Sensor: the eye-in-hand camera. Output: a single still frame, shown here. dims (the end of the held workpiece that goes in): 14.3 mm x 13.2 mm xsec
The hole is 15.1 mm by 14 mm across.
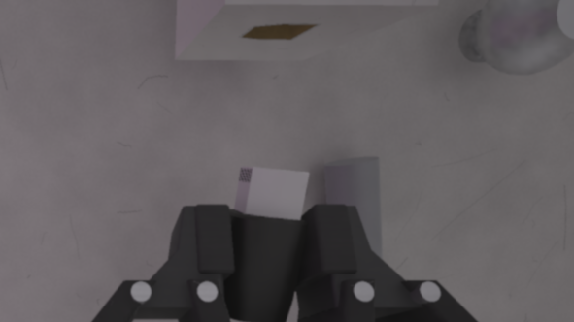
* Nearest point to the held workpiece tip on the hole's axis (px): (263,168)
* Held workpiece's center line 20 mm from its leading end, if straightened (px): (265,244)
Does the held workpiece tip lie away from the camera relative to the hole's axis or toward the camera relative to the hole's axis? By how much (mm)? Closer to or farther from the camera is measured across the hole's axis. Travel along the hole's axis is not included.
3.5 mm toward
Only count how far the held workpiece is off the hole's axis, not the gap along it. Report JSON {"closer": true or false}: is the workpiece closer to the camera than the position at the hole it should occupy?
{"closer": true}
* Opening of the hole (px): (275,32)
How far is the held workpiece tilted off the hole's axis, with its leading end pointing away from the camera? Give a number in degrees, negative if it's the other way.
+4
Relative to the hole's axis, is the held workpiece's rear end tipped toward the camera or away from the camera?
Toward
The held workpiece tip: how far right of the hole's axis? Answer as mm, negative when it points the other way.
+2.0
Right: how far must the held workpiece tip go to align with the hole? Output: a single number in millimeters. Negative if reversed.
-2.0
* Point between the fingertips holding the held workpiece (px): (256,220)
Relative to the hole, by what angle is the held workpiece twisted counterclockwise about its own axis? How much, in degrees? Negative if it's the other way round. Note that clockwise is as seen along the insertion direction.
+1
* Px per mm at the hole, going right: 4.3
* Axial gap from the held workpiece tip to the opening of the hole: 33.3 mm
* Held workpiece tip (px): (271,168)
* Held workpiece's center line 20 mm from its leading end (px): (258,244)
